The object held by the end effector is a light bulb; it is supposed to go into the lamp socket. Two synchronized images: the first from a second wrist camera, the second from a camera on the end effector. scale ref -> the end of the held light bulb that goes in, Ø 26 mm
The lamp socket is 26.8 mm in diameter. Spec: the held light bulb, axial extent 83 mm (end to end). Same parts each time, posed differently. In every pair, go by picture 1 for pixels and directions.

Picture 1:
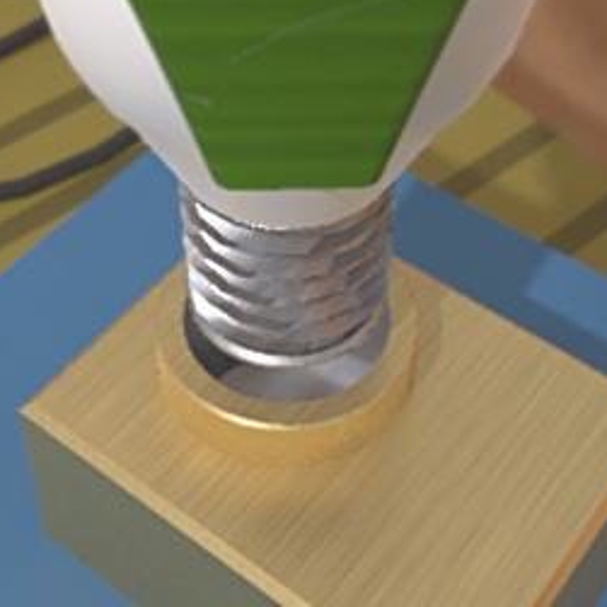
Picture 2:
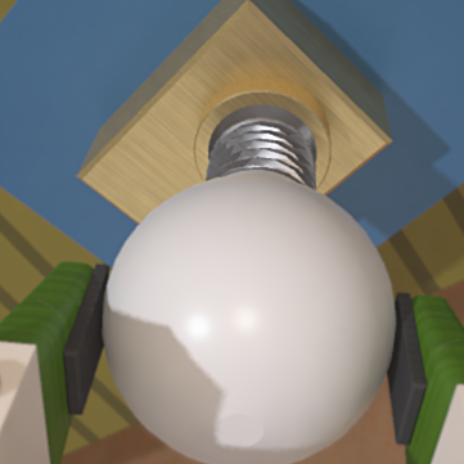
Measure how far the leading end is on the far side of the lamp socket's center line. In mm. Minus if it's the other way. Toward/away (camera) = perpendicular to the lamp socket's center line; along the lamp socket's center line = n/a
0.3
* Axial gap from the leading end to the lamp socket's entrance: 4.3 mm

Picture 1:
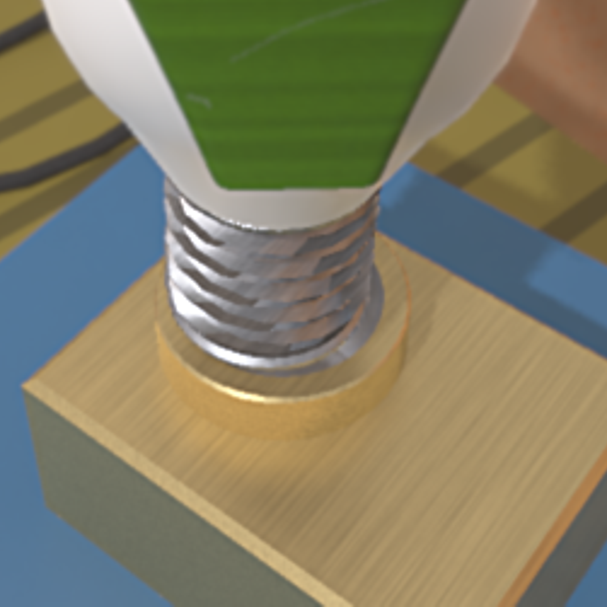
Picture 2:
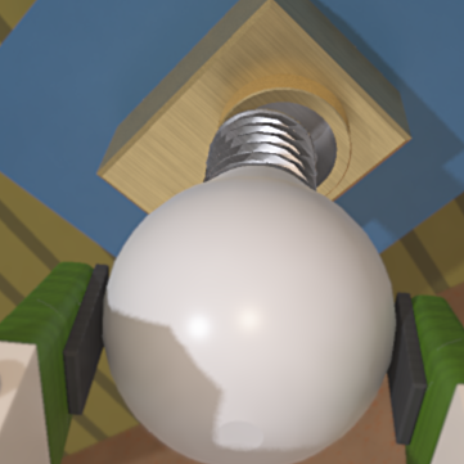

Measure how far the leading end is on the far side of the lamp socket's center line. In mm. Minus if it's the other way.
-5.0
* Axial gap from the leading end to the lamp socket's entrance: 6.0 mm

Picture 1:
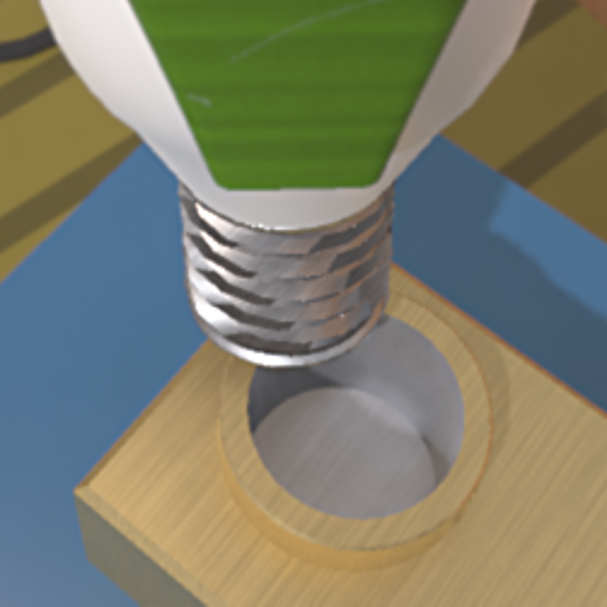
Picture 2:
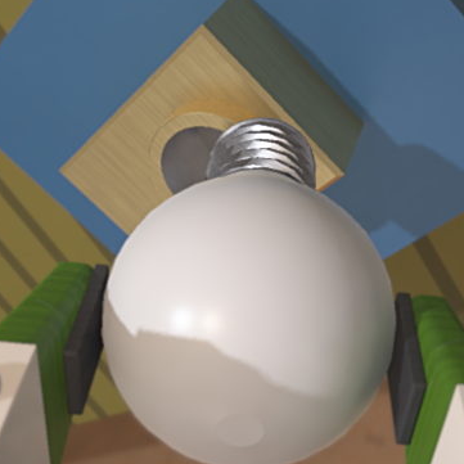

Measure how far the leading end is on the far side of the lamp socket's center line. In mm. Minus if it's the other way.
12.4
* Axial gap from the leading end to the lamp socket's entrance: 3.0 mm
